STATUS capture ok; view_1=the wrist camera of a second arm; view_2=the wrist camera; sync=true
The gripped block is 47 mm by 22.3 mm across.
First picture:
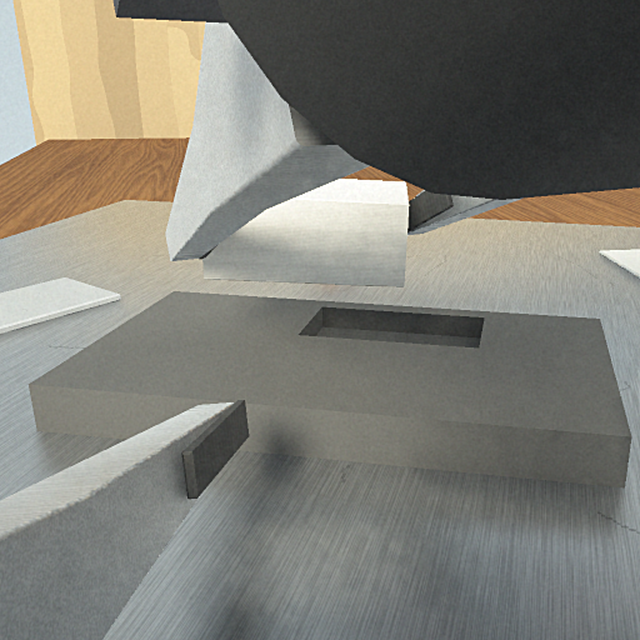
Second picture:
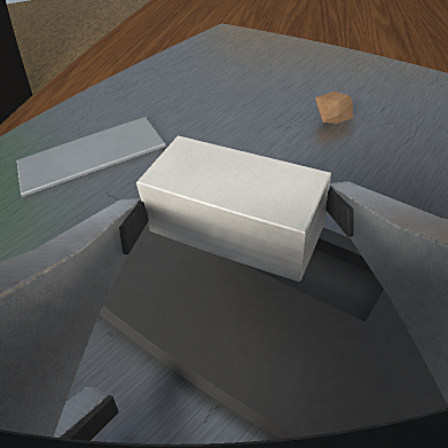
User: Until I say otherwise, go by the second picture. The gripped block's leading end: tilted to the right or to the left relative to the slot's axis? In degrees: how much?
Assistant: left, 1 deg
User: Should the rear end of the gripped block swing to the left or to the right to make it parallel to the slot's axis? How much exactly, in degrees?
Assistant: left, 1 deg
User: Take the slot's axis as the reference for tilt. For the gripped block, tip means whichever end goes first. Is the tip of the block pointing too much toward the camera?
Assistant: No
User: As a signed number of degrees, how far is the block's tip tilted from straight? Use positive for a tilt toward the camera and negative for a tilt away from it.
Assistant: -4°
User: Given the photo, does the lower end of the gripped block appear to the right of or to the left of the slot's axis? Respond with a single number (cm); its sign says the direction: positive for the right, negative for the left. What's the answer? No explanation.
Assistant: -2.4
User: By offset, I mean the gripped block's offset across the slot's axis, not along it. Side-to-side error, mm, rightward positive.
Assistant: -24 mm
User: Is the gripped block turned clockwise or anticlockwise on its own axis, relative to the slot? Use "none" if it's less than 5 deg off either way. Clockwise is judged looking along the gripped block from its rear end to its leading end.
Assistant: anticlockwise
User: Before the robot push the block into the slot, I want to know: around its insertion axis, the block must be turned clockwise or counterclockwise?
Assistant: Clockwise
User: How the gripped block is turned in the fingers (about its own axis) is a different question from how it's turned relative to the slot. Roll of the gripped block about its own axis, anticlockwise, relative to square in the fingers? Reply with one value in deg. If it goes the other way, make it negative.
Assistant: -28
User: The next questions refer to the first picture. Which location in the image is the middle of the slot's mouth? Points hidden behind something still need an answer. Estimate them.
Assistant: (394, 326)
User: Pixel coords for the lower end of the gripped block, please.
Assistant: (309, 268)
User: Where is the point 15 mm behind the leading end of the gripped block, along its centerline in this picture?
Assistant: (309, 209)
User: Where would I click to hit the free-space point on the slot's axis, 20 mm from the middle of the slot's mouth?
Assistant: (395, 255)
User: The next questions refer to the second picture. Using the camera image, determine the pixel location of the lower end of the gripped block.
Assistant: (236, 228)
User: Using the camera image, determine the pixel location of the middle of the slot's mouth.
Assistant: (314, 265)
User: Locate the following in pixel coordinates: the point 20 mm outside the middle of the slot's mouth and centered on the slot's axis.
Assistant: (318, 221)
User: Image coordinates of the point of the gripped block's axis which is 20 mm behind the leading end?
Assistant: (233, 179)
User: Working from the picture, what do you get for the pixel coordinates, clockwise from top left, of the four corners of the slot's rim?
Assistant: (272, 218), (394, 269), (365, 321), (234, 259)
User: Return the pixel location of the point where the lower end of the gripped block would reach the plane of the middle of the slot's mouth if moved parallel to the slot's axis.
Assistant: (240, 270)
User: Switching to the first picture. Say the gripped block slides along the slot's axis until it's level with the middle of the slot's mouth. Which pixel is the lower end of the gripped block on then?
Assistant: (312, 340)
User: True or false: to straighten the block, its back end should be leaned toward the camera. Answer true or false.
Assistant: false
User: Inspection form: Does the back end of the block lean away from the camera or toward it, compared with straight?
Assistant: The back end leans 3° toward the camera.
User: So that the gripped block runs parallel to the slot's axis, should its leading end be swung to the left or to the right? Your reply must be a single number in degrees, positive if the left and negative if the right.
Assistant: -2
